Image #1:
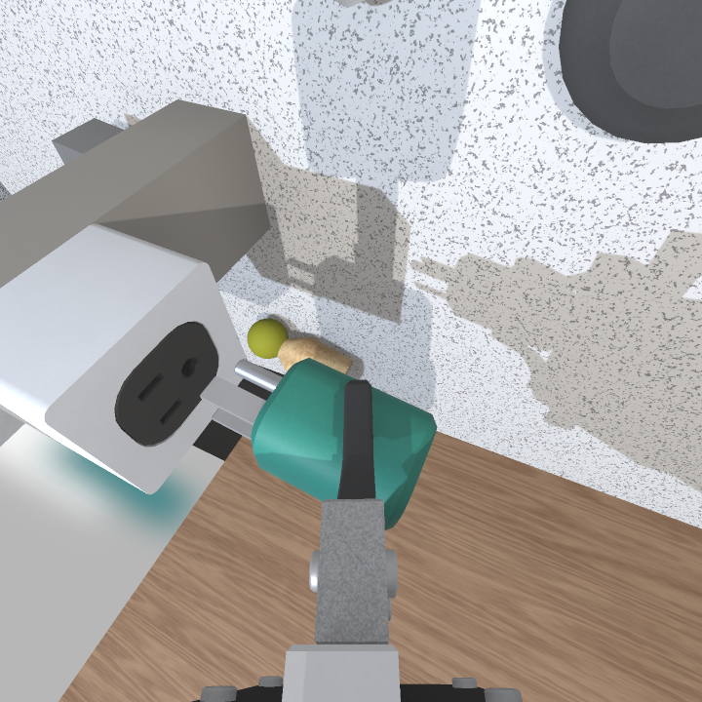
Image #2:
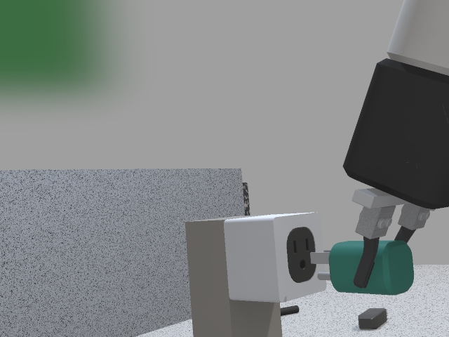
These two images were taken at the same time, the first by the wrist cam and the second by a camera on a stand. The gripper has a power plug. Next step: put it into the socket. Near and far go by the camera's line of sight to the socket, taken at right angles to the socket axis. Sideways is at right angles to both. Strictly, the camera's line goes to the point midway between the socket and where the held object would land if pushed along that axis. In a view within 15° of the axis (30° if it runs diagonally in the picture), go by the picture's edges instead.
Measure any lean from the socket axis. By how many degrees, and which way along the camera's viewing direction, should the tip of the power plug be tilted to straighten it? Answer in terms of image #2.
5° toward the camera
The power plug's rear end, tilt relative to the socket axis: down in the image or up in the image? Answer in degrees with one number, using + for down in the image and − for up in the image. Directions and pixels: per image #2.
1
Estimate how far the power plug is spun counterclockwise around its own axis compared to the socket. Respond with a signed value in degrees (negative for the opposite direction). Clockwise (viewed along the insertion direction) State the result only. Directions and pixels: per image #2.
0
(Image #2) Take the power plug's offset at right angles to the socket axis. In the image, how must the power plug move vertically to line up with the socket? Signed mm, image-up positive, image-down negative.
+6.4 mm
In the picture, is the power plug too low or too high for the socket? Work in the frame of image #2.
It's too low in the picture.
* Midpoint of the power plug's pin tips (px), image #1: [225, 382]
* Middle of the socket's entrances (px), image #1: [175, 384]
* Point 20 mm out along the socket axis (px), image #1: [237, 413]
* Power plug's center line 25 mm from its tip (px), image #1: [307, 423]
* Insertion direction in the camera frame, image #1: [-0.90, -0.34, 0.27]
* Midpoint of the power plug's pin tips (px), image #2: [318, 265]
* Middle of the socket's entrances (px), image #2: [302, 254]
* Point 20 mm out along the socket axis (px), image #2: [331, 254]
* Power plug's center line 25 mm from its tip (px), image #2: [354, 266]
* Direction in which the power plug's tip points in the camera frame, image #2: [-0.69, 0.09, 0.72]
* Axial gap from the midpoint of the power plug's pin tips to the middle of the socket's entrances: 11.3 mm
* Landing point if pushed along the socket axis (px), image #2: [302, 265]
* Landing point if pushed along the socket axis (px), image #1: [192, 367]
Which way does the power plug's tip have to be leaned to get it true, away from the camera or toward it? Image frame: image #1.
Away
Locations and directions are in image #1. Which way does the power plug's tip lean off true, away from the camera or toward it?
Toward
